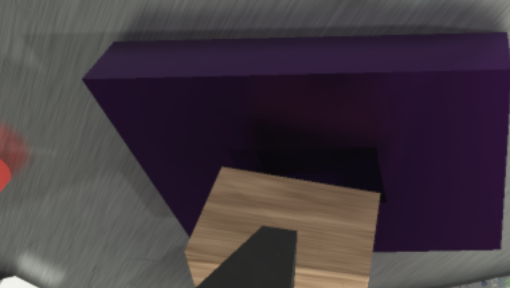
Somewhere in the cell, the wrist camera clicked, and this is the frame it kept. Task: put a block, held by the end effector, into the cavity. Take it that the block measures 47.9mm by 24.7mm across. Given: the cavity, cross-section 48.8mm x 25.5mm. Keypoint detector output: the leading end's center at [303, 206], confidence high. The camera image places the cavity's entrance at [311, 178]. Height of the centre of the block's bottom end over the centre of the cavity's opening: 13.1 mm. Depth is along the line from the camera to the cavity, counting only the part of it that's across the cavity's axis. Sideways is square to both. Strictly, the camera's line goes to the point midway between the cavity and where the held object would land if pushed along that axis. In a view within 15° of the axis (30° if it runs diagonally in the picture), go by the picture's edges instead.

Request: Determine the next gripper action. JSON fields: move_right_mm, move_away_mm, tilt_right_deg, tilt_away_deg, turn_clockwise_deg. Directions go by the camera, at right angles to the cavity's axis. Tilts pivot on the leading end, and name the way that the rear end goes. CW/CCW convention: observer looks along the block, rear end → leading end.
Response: {"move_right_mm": 0.0, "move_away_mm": -1.1, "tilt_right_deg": 0, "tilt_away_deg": 0, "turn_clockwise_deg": -15}

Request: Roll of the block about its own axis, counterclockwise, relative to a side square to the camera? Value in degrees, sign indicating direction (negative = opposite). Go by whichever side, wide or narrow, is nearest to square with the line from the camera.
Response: 10

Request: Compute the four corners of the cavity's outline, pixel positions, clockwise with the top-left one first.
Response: [227, 150], [375, 147], [386, 202], [254, 205]

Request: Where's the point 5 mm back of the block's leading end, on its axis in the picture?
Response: [300, 217]

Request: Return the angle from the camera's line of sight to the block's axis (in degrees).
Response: 48

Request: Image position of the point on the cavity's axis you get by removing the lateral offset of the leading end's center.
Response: [304, 204]

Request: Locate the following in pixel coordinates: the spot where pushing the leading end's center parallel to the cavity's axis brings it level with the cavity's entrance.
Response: [310, 180]

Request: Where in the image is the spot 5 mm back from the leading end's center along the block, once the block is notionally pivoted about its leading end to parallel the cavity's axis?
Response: [300, 217]

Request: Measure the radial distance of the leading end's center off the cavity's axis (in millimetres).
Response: 1.1
